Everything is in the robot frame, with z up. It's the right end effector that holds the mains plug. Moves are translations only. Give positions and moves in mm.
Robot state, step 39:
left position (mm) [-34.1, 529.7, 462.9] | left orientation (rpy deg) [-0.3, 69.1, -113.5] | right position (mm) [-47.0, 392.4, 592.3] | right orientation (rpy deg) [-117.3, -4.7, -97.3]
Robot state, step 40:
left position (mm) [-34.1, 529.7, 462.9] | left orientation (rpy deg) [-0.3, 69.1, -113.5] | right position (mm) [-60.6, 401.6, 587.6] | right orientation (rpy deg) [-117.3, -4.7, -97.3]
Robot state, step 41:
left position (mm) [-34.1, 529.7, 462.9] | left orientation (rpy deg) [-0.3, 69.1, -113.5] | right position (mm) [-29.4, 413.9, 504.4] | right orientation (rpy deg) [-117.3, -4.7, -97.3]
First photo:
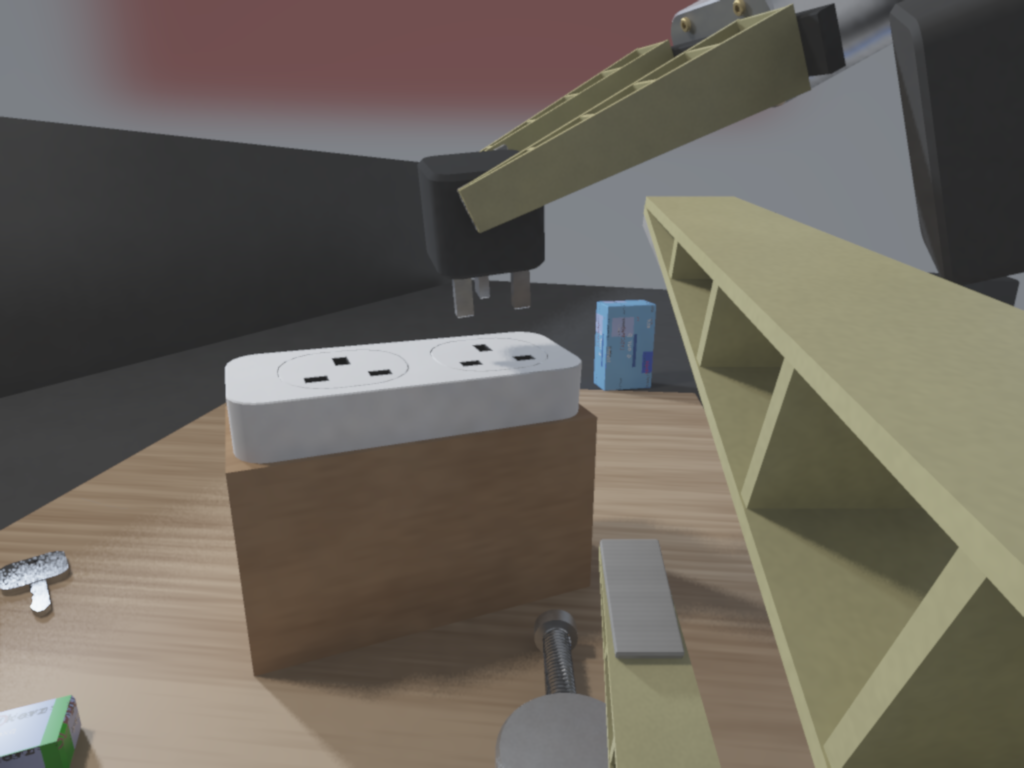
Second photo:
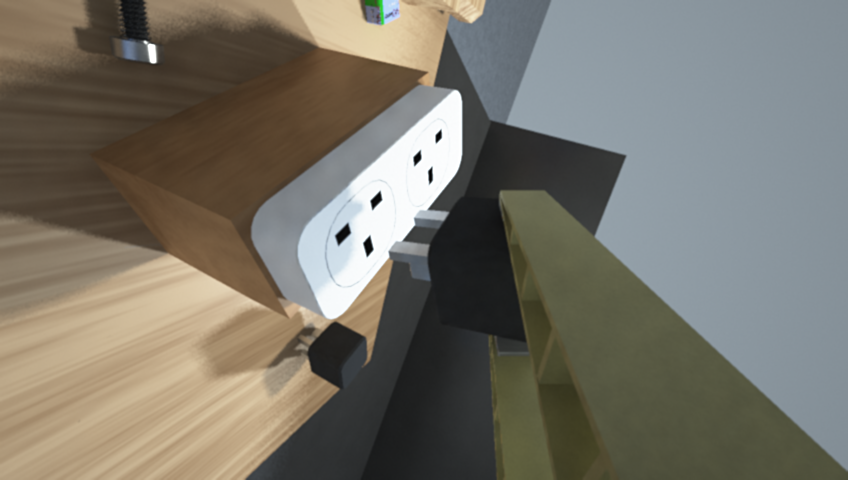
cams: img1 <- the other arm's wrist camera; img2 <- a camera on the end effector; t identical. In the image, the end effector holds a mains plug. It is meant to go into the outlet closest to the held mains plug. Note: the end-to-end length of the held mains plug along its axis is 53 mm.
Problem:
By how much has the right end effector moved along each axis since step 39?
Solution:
[17.6, 21.5, -87.9]
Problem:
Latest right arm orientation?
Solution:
[-117.3, -4.7, -97.3]
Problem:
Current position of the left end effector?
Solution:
[-34.1, 529.7, 462.9]
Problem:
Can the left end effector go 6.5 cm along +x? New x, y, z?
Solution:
[30.9, 529.7, 462.9]
